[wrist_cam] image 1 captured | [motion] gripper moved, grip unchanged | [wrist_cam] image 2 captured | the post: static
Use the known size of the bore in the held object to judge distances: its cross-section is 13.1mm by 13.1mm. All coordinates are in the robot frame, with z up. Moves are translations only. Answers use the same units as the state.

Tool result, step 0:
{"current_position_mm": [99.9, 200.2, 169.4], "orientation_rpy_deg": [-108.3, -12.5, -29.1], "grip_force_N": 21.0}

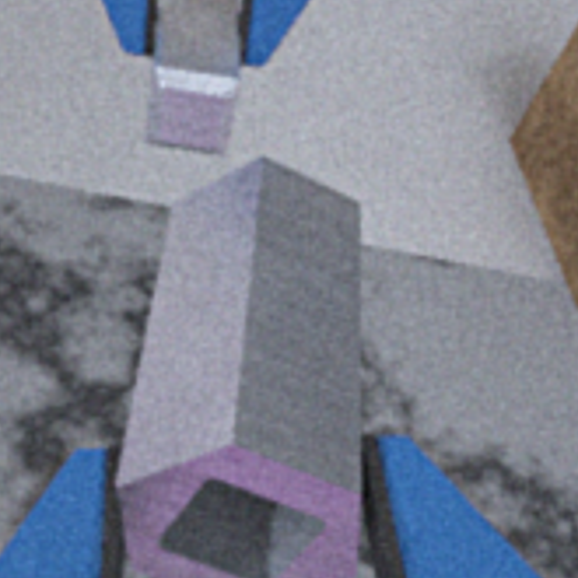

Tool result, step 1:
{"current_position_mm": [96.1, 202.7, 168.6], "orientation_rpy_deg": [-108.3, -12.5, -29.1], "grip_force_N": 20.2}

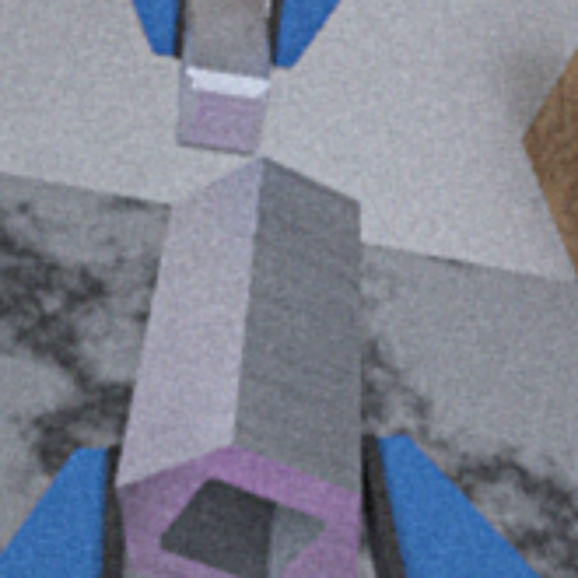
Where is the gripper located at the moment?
[96.1, 202.7, 168.6]

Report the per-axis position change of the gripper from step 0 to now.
[-3.8, 2.5, -0.8]
